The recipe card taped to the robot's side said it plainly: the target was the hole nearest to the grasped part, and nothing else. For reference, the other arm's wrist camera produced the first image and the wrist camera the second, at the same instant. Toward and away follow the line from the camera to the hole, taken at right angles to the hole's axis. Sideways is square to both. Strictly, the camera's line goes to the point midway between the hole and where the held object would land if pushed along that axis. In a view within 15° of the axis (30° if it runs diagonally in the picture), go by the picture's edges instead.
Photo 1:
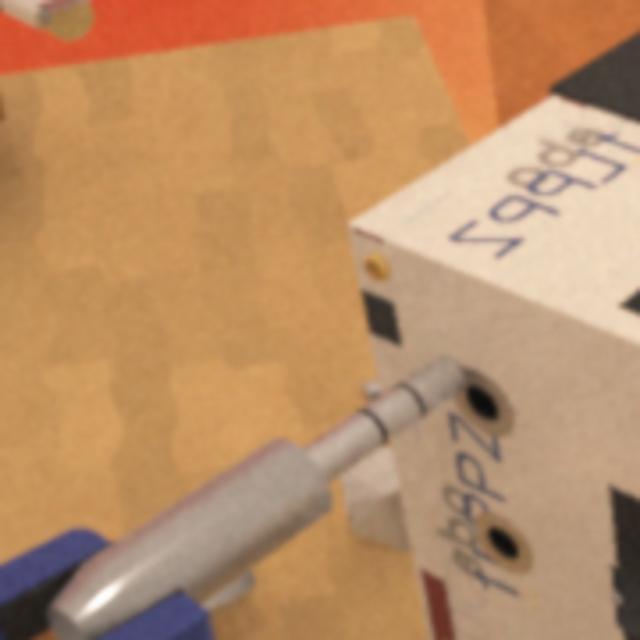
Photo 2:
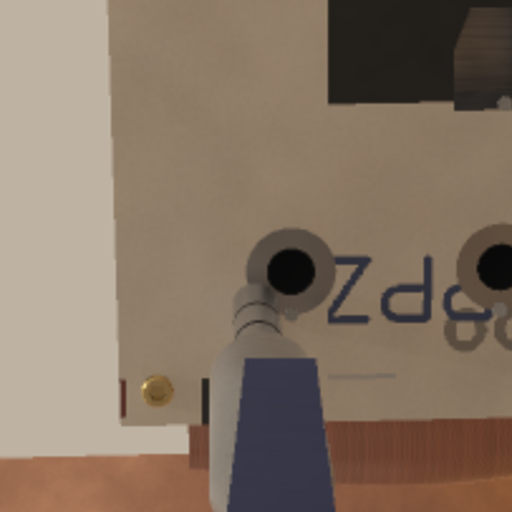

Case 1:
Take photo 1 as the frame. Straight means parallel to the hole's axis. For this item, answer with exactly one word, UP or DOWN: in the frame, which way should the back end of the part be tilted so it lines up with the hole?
DOWN
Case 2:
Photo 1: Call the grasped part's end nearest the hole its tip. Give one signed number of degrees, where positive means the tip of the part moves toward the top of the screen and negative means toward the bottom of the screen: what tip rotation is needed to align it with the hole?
2
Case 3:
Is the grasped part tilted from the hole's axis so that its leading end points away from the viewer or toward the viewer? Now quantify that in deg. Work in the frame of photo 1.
0°
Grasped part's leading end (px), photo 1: (453, 370)
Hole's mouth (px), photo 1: (482, 403)
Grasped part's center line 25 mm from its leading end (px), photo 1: (327, 458)
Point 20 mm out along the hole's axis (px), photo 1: (389, 476)
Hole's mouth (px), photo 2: (291, 271)
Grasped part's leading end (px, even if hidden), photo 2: (254, 302)
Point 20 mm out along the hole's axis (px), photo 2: (302, 314)
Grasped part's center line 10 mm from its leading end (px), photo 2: (257, 326)
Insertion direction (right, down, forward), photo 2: [-0.02, -0.20, 0.98]
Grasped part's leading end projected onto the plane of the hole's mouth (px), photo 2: (254, 300)
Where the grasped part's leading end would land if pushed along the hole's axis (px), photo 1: (457, 367)
